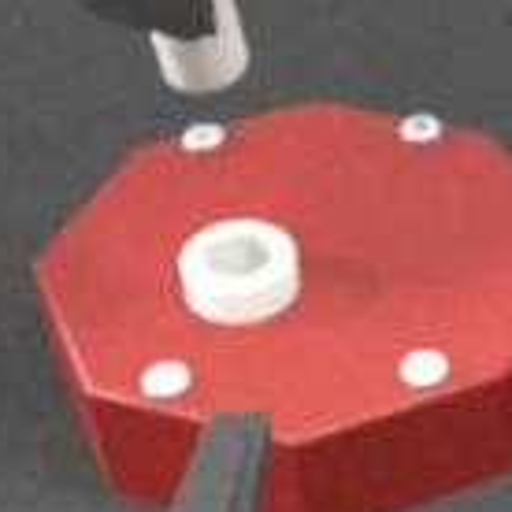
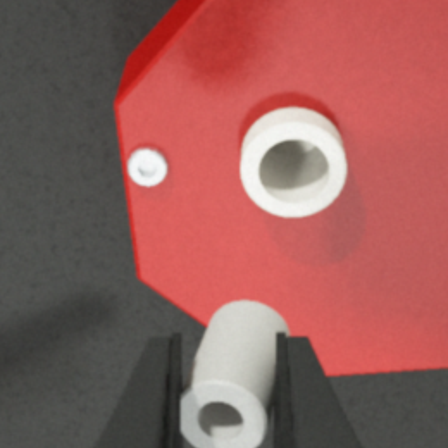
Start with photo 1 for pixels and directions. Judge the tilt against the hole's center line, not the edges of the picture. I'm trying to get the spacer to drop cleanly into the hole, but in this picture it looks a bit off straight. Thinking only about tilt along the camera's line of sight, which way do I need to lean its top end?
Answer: Away from the camera

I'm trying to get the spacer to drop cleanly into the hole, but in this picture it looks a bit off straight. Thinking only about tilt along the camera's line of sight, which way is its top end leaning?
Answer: Toward the camera

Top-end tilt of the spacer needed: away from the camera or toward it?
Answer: The top end needs tilting 9° away from the camera.

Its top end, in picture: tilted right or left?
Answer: left

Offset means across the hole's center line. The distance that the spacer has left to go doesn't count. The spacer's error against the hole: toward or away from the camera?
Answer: Toward
